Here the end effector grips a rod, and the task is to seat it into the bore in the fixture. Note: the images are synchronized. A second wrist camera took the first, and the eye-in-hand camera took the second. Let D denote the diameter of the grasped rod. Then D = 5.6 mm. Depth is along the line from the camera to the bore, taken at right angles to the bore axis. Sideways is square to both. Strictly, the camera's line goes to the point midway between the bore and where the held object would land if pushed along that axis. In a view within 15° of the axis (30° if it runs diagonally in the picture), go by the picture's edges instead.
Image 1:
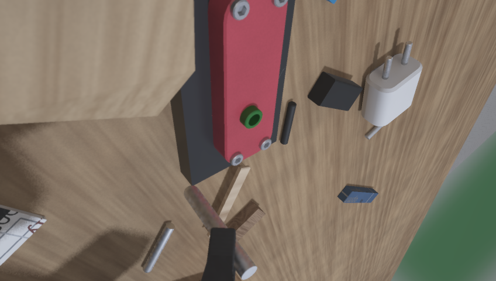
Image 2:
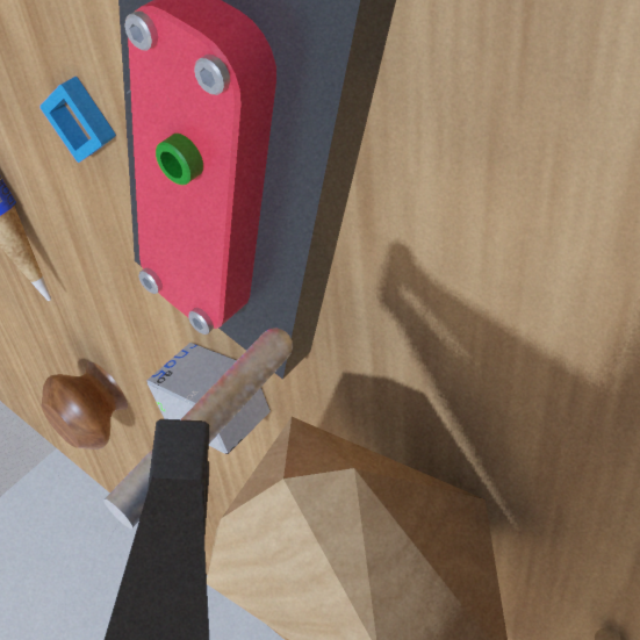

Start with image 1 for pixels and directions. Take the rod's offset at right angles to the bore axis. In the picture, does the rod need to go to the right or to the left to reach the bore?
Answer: It needs to go to the right.

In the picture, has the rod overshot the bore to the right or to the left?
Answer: It has overshot to the left.

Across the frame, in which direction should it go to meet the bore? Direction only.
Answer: right

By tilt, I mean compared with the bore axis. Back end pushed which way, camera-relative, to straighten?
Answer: Away from the camera.

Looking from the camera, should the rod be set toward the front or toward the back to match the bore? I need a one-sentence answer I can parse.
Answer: It should be set toward the back.

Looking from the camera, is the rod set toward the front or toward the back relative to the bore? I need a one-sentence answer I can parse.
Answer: It is set toward the front.

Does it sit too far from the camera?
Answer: No.
